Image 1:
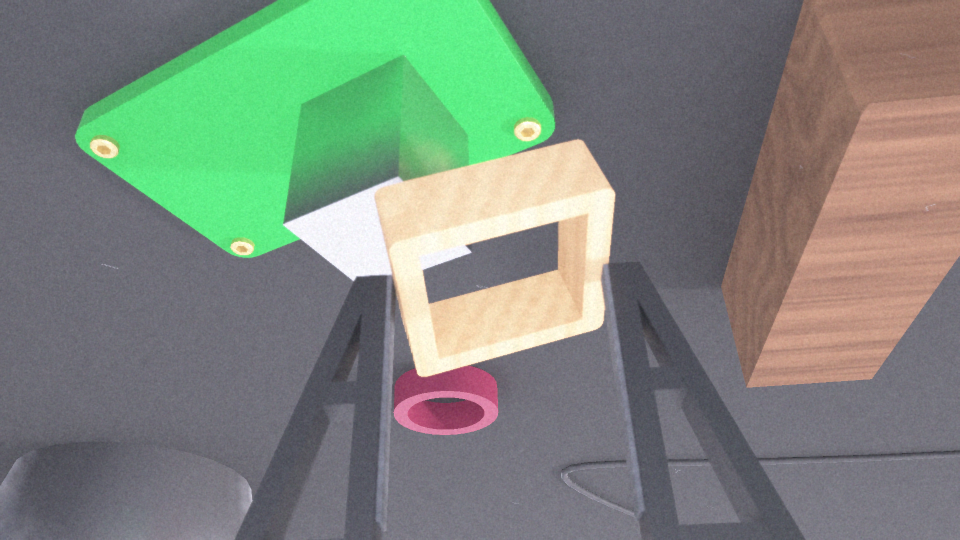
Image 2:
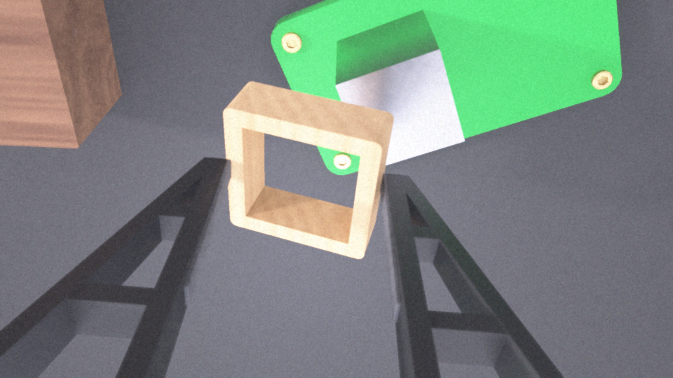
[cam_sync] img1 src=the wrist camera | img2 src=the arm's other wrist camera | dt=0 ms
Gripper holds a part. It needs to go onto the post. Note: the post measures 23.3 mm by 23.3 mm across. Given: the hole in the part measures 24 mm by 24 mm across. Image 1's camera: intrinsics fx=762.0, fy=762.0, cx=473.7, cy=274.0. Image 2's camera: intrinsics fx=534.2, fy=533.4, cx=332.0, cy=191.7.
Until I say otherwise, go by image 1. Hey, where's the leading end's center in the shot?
(486, 238)
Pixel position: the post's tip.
(379, 238)
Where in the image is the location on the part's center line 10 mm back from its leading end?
(505, 284)
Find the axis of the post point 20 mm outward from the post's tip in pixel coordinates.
(374, 339)
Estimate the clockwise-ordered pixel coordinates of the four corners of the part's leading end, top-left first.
(371, 187), (584, 136), (577, 278), (403, 325)
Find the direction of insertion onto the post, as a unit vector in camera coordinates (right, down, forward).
[-0.02, -0.82, 0.57]
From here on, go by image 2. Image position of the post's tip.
(401, 114)
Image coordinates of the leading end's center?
(315, 157)
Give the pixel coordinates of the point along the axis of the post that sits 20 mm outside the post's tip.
(411, 160)
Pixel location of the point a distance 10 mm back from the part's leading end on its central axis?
(300, 184)
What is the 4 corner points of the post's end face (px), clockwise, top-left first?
(335, 85), (439, 49), (464, 141), (369, 170)
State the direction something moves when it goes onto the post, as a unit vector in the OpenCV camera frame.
[0.02, -0.57, 0.82]
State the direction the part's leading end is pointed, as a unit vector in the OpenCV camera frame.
[0.29, -0.61, 0.74]
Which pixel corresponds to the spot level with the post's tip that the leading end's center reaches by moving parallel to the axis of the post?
(316, 140)
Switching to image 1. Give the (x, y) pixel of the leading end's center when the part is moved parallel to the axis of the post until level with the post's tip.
(485, 200)
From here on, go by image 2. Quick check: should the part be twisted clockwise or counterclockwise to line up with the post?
counterclockwise
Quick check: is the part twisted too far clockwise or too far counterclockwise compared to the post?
clockwise
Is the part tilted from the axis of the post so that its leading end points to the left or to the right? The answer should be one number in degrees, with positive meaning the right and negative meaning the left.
16
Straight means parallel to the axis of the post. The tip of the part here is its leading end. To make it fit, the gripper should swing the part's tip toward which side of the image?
Left
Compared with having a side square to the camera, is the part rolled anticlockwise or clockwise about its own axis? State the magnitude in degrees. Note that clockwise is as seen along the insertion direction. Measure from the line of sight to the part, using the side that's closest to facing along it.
anticlockwise, 19°
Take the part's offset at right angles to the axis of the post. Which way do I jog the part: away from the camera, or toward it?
toward
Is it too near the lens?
No
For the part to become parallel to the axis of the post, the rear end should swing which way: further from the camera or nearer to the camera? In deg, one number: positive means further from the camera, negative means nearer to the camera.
-4
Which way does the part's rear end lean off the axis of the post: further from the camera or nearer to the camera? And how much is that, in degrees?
further, 4°
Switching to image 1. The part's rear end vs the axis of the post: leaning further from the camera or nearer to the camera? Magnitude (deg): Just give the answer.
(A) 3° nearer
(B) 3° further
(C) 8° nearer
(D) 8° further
C
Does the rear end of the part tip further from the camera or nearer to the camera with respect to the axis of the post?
nearer
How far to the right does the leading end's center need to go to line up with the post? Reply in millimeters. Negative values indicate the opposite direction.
-17.6
